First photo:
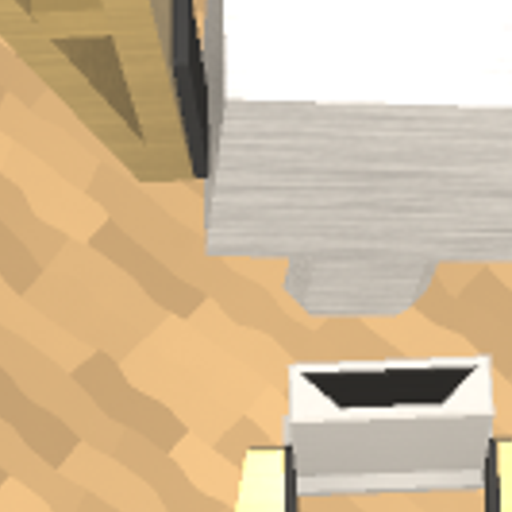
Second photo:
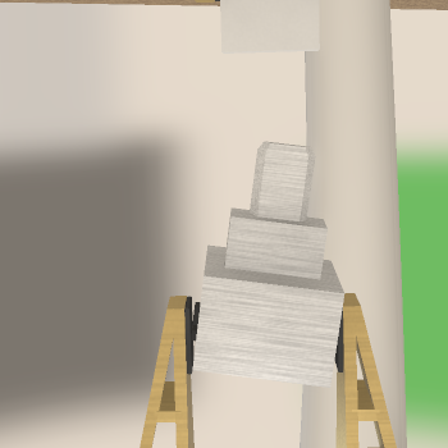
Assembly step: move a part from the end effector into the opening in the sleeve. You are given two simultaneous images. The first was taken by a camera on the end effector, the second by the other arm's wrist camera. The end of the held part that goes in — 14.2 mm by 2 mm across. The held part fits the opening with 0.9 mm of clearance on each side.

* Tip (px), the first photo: (352, 308)
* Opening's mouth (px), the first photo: (390, 387)
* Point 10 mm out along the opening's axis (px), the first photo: (391, 353)
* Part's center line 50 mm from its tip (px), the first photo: (446, 20)
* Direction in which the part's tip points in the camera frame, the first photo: [-0.09, 0.33, 0.94]
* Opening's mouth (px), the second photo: (269, 51)
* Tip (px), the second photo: (288, 144)
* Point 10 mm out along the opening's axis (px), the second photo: (270, 93)
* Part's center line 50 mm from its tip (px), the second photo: (262, 338)
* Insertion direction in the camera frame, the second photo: [-0.03, -0.99, -0.12]
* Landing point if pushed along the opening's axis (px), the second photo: (286, 51)
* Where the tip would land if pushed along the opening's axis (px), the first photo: (354, 390)
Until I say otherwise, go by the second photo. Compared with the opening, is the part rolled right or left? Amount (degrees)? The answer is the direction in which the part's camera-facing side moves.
0°
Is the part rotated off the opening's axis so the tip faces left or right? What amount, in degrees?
Right, 8°
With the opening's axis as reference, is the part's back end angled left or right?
Left
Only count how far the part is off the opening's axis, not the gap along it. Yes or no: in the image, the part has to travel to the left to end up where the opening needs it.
Yes
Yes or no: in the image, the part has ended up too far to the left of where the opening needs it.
No
